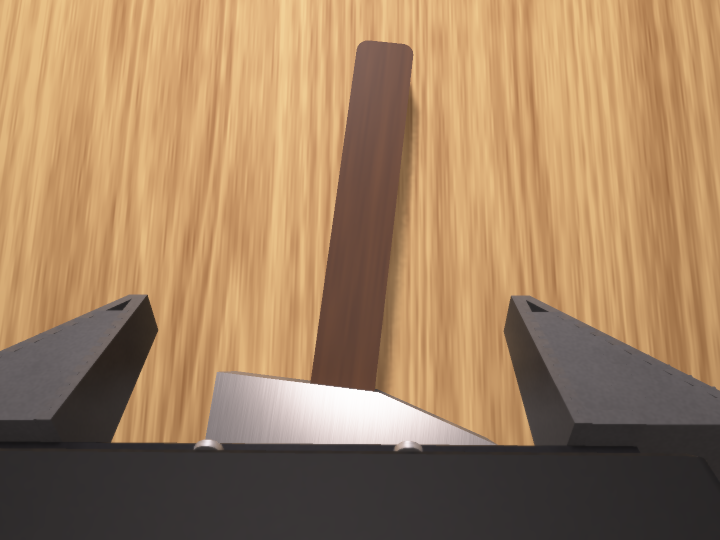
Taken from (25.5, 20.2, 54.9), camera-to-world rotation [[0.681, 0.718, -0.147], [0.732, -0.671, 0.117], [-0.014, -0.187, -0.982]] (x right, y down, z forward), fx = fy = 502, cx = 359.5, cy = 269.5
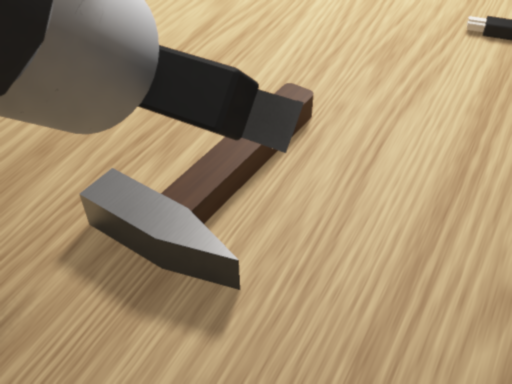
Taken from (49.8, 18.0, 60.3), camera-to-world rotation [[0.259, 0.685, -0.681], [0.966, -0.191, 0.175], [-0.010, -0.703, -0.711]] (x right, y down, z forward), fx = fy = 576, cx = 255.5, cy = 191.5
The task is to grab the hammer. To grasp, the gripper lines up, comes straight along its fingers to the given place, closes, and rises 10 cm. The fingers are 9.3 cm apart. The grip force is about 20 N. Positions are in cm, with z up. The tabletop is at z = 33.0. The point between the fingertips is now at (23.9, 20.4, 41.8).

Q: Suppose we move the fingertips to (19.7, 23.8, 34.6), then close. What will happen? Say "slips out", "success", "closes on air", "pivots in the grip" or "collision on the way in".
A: pivots in the grip

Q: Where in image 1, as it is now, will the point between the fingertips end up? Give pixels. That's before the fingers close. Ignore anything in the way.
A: (336, 204)

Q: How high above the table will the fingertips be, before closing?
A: 1.6 cm
